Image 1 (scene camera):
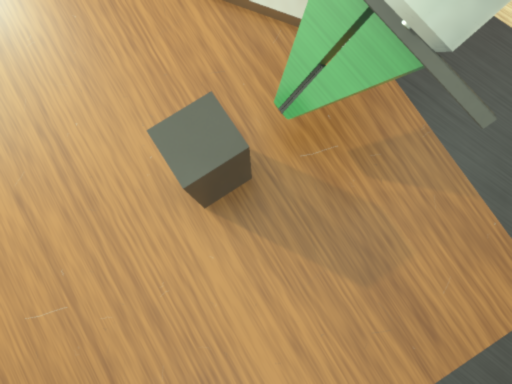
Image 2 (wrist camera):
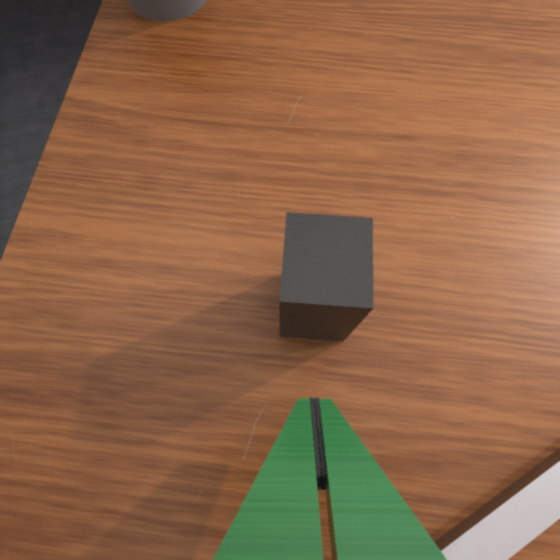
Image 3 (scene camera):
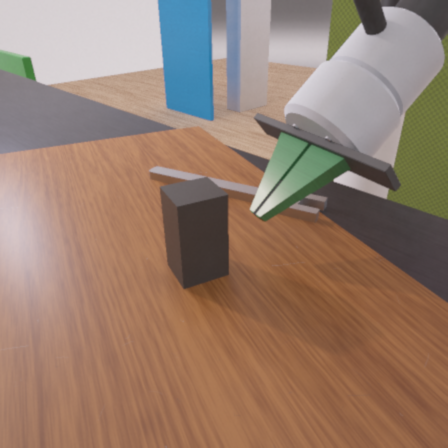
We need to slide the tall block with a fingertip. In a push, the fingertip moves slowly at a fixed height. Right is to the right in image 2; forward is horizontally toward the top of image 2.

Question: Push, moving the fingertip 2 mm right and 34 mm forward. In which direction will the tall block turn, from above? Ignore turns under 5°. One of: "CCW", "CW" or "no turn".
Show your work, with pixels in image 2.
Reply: The push goes from (313, 403) to (316, 317).
In image 2, it goes mostly up.
The center of mass is at (319, 286).
The push's line passes through the center of mass.
Pushing up, through the center of mass, slides it with almost no turn.
Answer: no turn
